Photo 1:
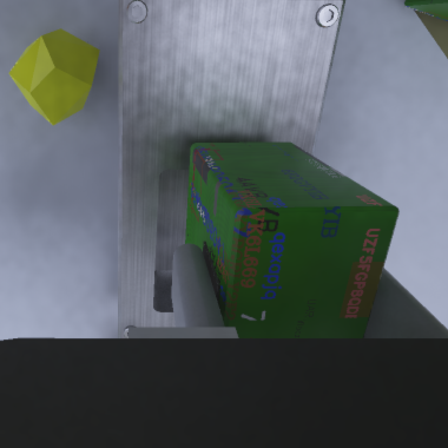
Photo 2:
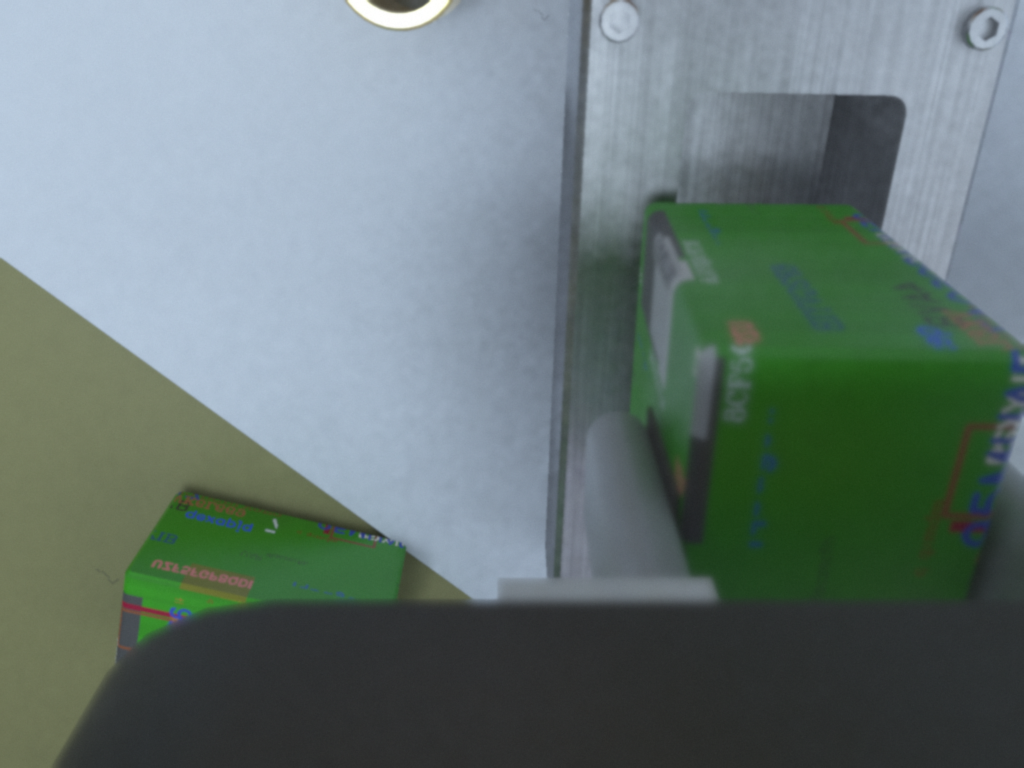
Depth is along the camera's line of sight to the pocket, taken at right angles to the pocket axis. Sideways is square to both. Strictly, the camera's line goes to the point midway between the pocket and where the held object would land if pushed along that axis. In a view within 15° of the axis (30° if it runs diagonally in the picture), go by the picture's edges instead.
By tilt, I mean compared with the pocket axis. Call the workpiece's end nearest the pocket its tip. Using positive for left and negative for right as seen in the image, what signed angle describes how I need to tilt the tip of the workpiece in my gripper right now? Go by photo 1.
-3°
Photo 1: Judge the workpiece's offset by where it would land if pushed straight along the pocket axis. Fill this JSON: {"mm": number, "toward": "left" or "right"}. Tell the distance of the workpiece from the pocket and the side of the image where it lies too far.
{"mm": 13, "toward": "right"}
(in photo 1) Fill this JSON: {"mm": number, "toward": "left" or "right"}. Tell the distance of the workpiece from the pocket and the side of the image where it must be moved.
{"mm": 13, "toward": "left"}
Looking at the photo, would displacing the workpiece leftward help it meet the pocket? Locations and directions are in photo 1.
Yes
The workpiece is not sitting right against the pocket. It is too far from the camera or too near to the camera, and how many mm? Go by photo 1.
Too near to the camera, by 9 mm.
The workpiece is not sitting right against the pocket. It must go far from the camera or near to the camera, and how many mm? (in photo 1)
Far from the camera, by 9 mm.
